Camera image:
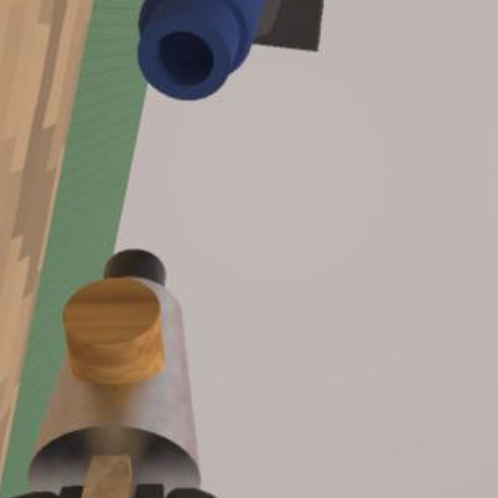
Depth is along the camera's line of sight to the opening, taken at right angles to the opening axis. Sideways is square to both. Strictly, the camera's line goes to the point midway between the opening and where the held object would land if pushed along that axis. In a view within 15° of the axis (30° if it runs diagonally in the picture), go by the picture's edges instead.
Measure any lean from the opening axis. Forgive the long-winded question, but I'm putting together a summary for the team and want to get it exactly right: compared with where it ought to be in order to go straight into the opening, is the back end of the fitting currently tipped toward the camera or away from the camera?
Away
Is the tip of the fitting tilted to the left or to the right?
The tip is tilted to the left.
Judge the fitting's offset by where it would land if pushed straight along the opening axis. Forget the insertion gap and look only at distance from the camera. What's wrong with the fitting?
Too far from the camera.
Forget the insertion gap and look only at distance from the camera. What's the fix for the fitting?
Move it toward the camera.
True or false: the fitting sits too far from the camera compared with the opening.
True
